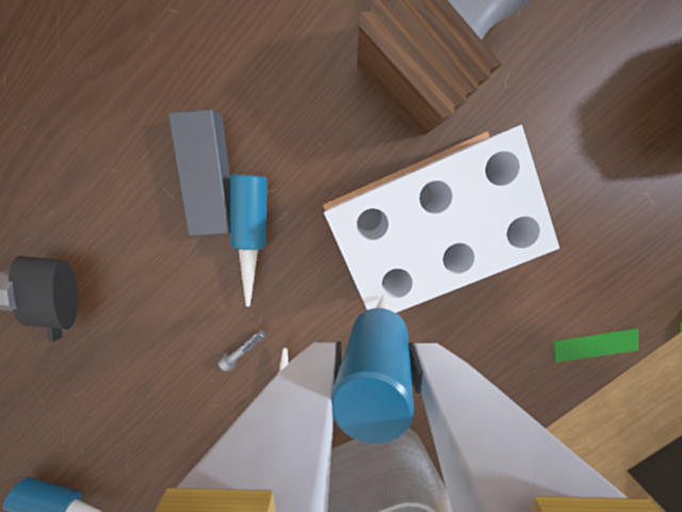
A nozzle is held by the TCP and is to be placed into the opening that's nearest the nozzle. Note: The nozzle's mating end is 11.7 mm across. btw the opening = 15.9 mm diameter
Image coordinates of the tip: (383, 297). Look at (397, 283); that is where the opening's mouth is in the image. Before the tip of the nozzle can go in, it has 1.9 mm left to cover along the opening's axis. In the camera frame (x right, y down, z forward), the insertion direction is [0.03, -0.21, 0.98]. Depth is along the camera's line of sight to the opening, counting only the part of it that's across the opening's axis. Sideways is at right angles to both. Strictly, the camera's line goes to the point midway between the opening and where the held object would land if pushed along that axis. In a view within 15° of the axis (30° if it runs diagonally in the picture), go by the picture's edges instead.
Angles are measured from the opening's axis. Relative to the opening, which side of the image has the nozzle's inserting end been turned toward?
Right
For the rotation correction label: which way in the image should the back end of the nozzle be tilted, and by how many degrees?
Right, 8°
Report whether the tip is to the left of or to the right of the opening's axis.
Left
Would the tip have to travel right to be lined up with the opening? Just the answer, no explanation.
Yes
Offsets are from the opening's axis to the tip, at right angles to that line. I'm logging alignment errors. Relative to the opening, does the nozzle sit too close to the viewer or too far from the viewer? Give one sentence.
It sits too far from the viewer.
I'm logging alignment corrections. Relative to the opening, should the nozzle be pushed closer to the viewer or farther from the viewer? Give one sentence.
It should be pushed closer to the viewer.
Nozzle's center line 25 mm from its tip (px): (381, 317)
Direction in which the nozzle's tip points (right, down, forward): [0.17, -0.22, 0.96]
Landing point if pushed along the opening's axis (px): (383, 295)
